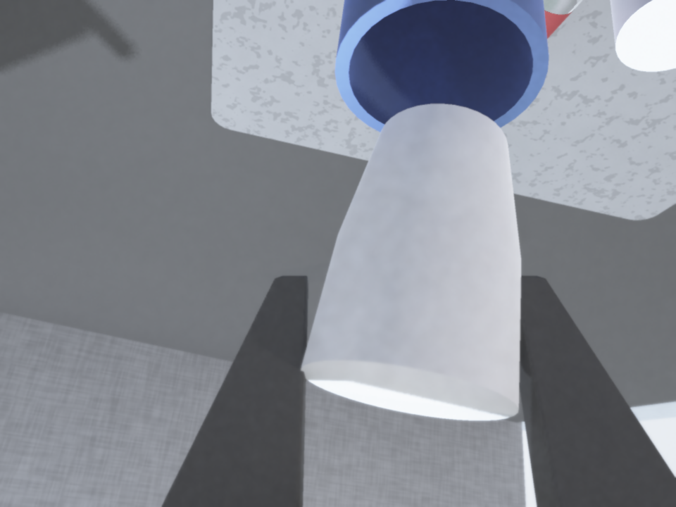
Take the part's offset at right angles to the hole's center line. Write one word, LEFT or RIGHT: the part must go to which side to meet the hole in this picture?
LEFT

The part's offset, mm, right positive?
1 mm

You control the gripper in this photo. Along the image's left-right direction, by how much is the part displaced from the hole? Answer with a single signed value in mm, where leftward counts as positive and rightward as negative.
-1 mm

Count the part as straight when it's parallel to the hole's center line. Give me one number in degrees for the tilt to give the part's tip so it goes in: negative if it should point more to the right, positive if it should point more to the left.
+6°

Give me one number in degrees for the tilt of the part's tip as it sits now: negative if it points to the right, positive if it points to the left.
-6°

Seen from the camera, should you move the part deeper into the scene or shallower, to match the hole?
Shallower

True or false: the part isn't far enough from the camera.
False
